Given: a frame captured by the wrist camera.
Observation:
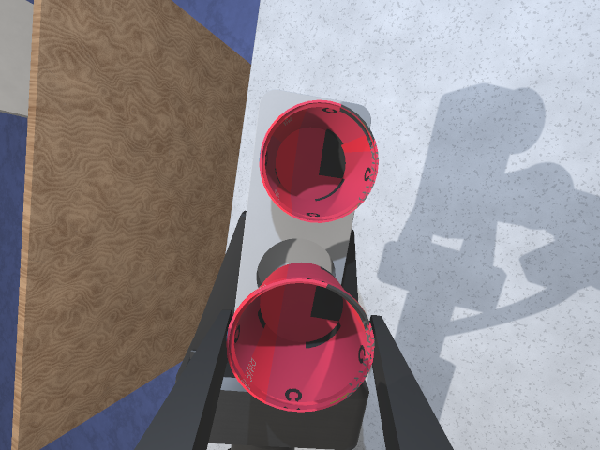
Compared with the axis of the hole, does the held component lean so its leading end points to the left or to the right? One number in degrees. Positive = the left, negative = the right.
-6
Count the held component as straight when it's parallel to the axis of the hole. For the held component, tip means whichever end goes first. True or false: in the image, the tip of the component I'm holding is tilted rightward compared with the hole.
True
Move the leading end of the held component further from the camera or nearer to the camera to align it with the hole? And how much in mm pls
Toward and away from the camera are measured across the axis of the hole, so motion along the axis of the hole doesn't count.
nearer, 4 mm
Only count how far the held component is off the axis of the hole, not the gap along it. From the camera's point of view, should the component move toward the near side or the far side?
Toward the near side.
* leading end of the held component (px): [301, 303]
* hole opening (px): [296, 276]
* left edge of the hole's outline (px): [257, 284]
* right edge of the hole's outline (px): [334, 269]
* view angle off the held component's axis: 26 degrees
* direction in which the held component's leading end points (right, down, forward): [0.02, -0.20, 0.98]
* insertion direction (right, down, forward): [-0.08, -0.19, 0.98]
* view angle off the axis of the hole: 21 degrees
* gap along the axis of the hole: 24 mm
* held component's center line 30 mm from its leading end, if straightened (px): [308, 339]
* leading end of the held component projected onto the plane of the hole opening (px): [297, 284]
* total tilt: 6 degrees
